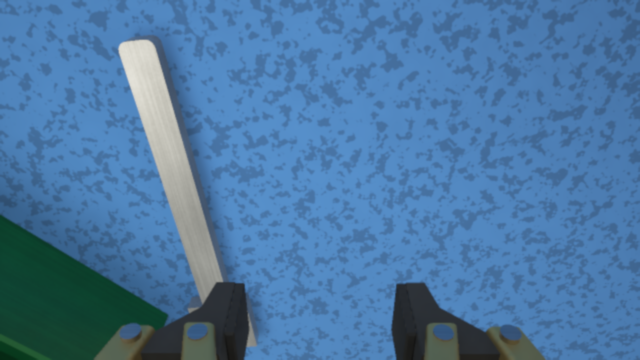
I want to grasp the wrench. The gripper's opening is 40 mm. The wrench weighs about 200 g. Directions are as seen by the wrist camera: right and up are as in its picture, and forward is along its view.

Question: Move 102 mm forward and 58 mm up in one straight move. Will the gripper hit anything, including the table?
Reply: Yes
